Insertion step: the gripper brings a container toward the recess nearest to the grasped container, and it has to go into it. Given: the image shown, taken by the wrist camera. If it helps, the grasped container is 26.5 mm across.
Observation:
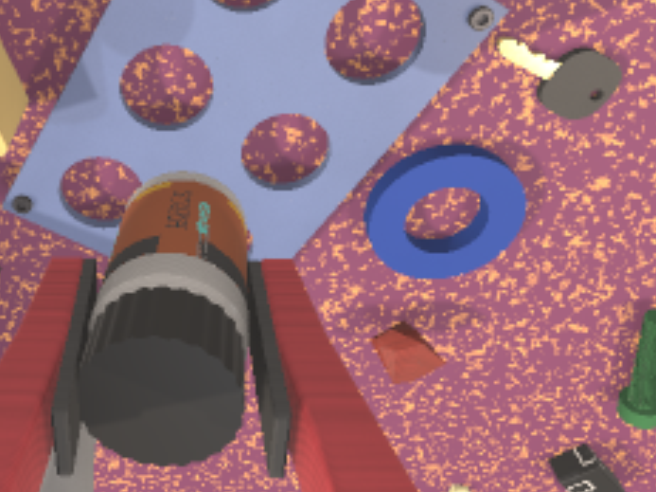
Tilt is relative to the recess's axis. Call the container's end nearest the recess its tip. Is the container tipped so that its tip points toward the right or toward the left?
Its tip points toward the right.
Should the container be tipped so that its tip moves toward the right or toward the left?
Its tip should move toward the left.
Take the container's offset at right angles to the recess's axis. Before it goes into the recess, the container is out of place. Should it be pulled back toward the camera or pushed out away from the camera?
Pulled back
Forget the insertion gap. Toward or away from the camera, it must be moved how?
Toward the camera
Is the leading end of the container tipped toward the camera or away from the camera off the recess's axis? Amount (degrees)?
7° away
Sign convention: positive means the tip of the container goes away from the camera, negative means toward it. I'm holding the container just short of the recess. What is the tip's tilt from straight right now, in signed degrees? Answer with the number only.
7
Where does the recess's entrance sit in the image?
(166, 89)
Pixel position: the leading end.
(185, 222)
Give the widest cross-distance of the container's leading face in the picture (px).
103
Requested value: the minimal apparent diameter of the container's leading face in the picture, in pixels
89
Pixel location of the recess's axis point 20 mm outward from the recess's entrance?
(165, 120)
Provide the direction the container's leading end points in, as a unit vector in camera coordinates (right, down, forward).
[0.10, -0.44, 0.89]
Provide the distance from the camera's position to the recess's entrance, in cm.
20.0 cm
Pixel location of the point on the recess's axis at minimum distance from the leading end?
(161, 214)
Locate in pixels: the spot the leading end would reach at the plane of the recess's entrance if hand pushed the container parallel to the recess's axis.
(184, 96)
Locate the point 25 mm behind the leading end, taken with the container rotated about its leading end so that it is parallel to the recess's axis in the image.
(186, 301)
